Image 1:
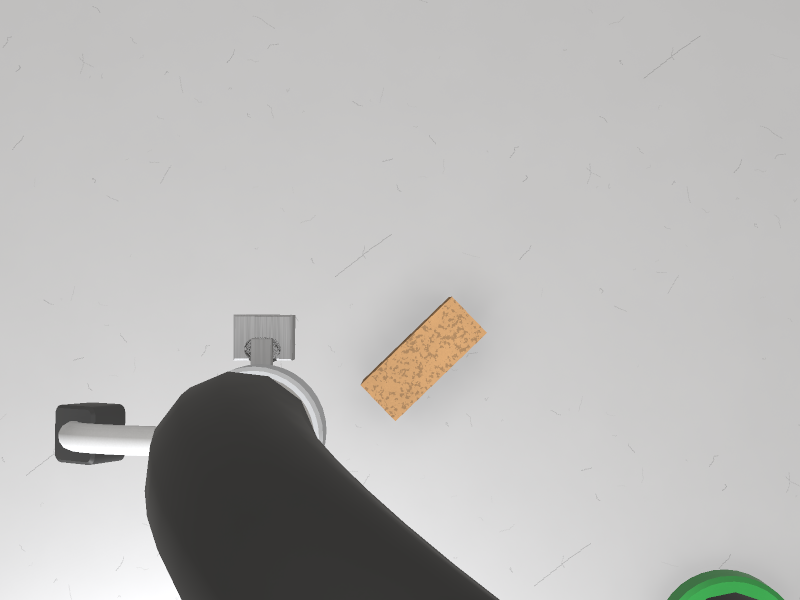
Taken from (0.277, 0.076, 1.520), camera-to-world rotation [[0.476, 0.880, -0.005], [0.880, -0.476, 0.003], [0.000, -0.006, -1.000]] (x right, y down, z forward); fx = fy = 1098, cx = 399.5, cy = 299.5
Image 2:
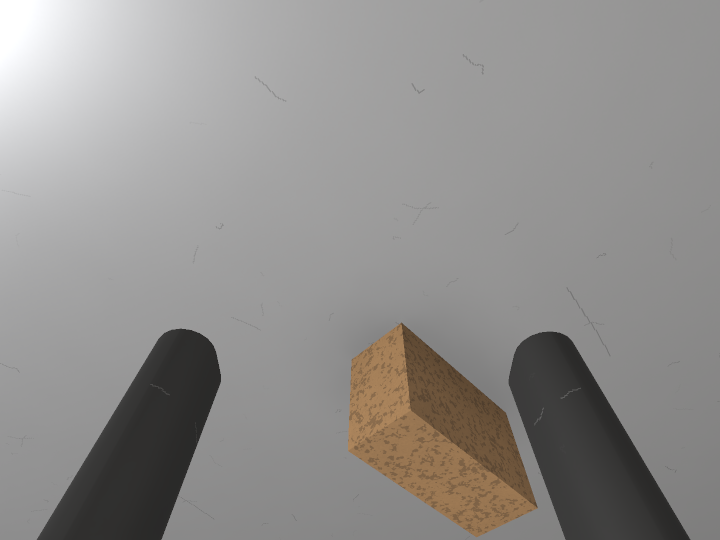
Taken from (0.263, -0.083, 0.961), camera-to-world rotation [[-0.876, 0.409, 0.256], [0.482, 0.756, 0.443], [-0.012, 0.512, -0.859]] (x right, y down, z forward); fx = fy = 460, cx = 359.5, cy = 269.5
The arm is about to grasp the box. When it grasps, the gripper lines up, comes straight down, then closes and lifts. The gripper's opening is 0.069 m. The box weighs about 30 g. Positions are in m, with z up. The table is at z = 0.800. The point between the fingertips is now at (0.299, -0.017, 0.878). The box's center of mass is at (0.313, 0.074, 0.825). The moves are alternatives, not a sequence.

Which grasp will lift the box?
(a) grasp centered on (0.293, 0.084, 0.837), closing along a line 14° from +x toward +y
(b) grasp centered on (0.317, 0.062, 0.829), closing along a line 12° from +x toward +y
(b)

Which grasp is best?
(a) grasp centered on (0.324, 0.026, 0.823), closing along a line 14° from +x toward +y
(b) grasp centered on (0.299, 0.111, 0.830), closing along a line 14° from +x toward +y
(b)

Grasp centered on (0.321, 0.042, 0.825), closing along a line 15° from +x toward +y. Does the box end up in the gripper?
Yes

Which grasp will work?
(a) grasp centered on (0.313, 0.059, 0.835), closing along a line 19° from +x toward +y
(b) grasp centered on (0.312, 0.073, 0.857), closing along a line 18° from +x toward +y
(a)

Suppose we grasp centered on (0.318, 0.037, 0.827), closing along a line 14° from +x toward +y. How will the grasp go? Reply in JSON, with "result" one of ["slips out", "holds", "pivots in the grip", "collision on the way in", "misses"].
{"result": "holds"}

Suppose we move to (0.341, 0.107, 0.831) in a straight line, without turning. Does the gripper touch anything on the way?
Yes.

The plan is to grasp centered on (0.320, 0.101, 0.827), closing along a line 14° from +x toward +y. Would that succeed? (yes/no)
yes
